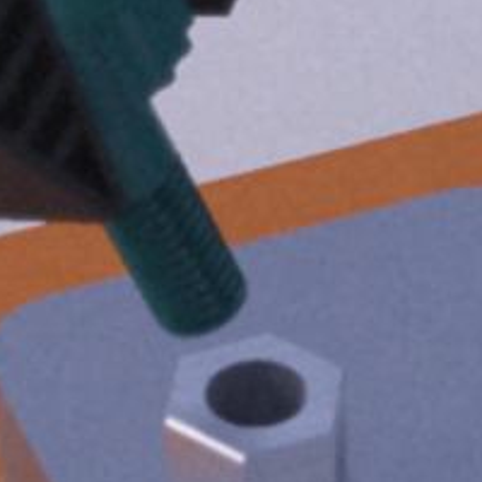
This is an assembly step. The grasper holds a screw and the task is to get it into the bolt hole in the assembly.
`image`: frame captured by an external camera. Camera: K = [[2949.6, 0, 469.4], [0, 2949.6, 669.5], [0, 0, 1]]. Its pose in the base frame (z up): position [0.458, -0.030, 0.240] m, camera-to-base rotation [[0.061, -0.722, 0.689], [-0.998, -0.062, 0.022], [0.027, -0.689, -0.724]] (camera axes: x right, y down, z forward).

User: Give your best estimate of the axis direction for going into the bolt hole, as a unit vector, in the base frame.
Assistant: [0.00, 0.00, -1.00]
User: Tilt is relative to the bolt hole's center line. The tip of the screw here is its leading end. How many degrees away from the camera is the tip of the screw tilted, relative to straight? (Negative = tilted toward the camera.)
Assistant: 4°
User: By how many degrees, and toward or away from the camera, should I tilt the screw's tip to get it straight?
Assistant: 4 degrees, toward the camera.
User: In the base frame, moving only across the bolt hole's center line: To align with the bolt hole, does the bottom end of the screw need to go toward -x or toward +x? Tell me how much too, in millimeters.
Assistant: -x, 1 mm
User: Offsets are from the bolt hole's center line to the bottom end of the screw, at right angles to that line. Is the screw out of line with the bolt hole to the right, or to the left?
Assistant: left
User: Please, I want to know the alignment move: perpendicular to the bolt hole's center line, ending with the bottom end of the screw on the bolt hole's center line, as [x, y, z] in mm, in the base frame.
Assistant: [-1.3, -5.2, 0.0]
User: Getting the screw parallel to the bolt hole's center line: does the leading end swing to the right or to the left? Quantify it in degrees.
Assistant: left, 20 deg
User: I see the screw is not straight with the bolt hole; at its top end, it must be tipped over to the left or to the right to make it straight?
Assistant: It must be tipped to the right.
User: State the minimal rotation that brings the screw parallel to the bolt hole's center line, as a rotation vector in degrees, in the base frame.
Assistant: [19, 6, 0]
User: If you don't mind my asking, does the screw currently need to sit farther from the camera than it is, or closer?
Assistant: closer
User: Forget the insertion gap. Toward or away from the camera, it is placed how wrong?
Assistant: Too far away from the camera
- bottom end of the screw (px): (203, 303)
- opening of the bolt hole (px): (256, 393)
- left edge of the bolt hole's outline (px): (204, 395)
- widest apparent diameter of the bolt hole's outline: 104 px
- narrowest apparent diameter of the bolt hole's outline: 68 px
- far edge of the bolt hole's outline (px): (254, 359)
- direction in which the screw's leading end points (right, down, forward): [0.31, 0.59, 0.75]
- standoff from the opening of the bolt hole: 10 mm
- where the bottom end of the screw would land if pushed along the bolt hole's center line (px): (206, 381)
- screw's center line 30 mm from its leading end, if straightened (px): (190, 47)
